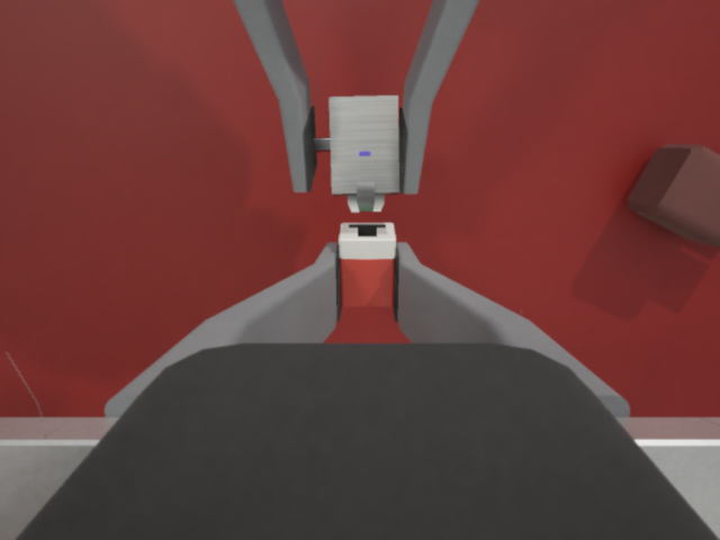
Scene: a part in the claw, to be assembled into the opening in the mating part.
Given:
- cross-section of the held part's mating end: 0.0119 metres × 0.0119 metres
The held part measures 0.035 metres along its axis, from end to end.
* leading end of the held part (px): (366, 211)
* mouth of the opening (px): (367, 230)
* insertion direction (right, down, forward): [0.00, 0.91, 0.41]
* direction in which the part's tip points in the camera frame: [0.02, 0.99, 0.10]
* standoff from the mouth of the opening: 7.0 mm
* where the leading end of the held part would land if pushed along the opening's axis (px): (366, 231)
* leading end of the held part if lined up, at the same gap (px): (367, 210)

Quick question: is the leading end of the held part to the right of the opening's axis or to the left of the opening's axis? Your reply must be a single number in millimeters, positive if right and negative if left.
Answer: -0.4

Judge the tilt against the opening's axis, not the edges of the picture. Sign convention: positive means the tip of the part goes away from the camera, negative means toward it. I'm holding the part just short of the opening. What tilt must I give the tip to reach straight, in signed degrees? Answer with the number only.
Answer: 19

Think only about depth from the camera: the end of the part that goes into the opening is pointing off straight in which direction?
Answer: Toward the camera
